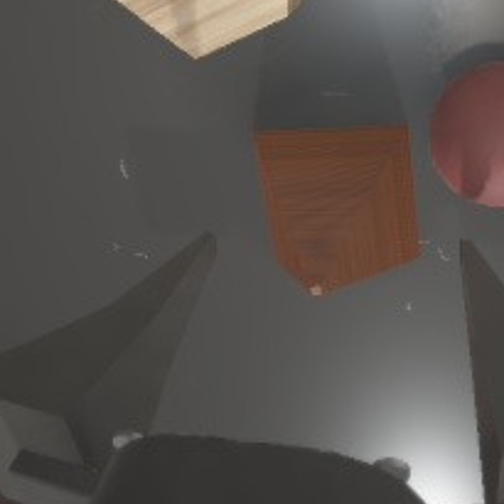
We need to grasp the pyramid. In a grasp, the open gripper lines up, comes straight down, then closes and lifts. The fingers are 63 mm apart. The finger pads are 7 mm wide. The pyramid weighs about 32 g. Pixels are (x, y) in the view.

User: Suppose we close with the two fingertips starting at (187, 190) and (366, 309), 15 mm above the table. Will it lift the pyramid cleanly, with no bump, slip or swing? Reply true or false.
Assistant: false
